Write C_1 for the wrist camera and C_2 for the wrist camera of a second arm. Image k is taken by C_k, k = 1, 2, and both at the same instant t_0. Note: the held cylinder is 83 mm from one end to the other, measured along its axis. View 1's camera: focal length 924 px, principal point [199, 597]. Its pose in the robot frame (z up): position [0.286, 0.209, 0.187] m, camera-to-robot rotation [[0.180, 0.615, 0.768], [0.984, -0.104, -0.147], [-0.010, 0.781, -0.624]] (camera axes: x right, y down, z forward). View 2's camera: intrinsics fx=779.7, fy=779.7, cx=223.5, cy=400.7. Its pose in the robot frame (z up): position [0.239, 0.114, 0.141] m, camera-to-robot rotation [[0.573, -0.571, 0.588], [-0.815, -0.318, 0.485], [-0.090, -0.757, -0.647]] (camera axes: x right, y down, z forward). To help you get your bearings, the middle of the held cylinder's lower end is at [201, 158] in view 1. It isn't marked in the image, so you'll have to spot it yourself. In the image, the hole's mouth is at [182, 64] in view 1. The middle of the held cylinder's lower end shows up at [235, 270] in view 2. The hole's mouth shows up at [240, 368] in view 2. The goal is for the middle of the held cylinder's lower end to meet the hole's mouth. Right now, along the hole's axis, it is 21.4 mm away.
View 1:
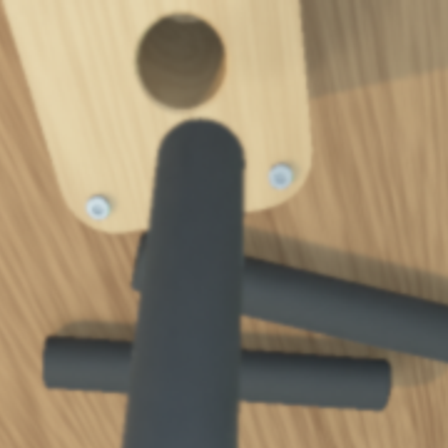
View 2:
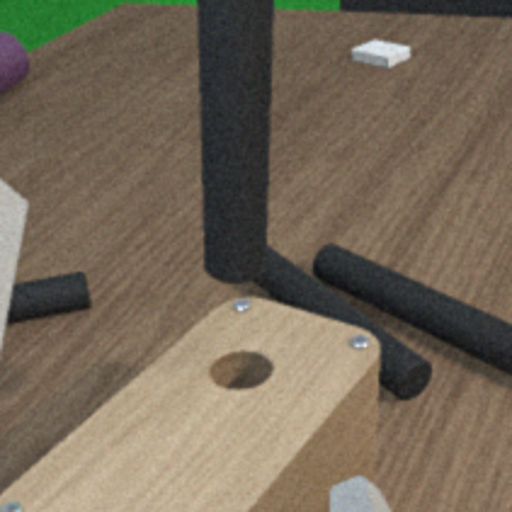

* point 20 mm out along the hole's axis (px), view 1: [178, 126]
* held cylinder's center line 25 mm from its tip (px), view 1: [192, 271]
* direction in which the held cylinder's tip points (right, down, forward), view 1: [0.04, -0.83, 0.56]
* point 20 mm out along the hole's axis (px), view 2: [233, 289]
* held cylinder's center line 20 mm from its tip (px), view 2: [235, 174]
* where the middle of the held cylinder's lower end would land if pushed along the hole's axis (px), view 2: [243, 354]
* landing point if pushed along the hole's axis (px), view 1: [202, 91]
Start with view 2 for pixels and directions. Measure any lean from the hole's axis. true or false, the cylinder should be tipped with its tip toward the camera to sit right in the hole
false
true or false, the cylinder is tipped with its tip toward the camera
true
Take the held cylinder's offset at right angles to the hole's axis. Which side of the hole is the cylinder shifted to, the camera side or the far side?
The far side, 5 mm.
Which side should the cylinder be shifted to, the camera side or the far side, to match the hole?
The camera side, 5 mm.
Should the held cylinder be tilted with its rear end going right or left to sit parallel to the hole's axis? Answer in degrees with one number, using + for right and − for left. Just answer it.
-5
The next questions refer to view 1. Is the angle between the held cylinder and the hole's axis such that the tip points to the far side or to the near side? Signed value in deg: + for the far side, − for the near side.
-5
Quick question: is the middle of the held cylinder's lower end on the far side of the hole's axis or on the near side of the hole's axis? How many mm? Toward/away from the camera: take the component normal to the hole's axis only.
far side, 4 mm
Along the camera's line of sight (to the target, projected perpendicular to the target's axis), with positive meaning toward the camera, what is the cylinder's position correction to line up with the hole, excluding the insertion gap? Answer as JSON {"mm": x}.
{"mm": 4}
